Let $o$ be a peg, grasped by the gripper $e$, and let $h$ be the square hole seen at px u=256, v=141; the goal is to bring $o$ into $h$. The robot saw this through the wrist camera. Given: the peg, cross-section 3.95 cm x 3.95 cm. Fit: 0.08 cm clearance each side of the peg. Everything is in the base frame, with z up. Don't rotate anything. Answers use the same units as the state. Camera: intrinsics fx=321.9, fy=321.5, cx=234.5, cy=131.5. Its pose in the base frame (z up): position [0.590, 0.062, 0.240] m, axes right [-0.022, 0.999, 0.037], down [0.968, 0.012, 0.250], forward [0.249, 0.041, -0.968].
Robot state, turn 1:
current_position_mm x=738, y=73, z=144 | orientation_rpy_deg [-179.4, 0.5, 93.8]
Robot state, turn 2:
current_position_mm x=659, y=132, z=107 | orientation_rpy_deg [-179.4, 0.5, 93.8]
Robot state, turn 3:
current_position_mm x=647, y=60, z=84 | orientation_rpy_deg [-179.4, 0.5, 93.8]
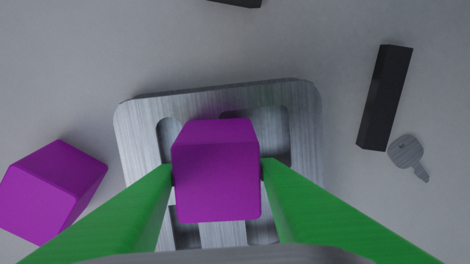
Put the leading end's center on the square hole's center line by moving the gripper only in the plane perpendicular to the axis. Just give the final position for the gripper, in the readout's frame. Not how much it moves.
x=641, y=82, z=84

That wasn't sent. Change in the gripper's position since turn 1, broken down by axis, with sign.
x=-91, y=-13, z=-60

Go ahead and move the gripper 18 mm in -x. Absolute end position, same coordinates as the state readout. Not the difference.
x=629, y=60, z=84
